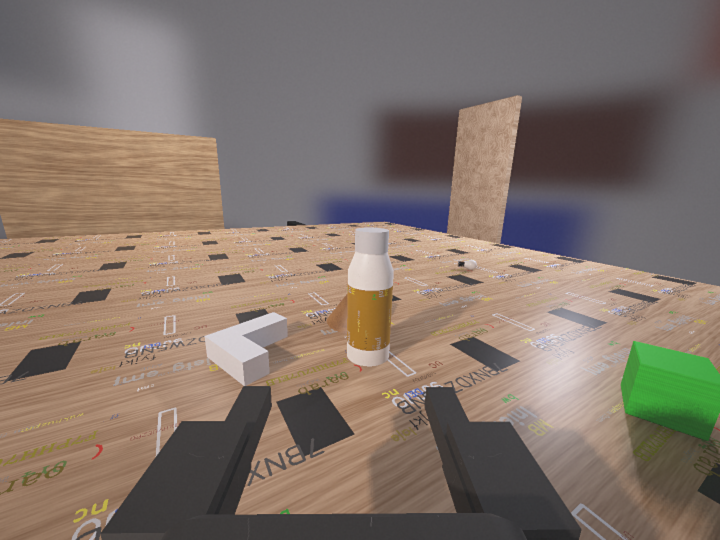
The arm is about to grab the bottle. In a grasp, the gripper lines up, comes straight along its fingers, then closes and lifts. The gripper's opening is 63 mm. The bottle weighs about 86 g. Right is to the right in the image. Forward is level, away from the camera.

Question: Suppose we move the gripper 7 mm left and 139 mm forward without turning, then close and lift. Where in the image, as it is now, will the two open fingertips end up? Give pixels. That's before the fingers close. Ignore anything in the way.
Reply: [309, 286] and [383, 287]

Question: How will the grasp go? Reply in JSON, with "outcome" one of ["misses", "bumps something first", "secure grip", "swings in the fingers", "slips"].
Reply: {"outcome": "bumps something first"}
